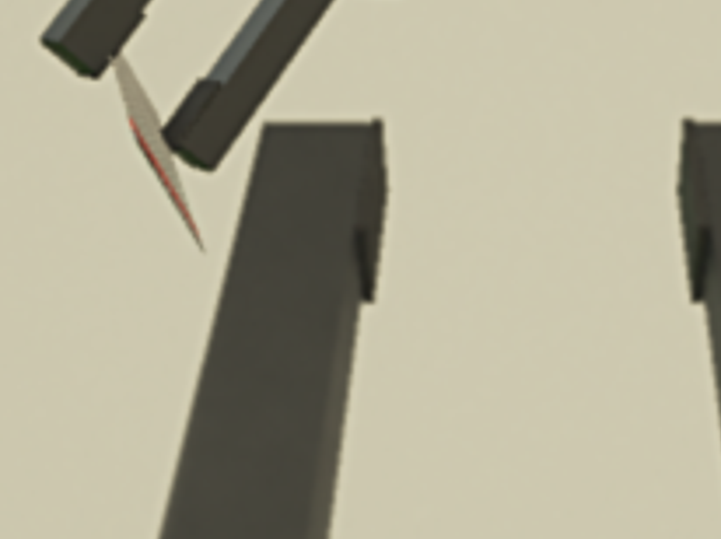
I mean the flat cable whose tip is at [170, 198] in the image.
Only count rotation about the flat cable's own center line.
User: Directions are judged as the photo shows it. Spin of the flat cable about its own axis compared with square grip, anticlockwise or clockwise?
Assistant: clockwise
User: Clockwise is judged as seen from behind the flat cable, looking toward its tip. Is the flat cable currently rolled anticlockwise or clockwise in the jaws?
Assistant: anticlockwise
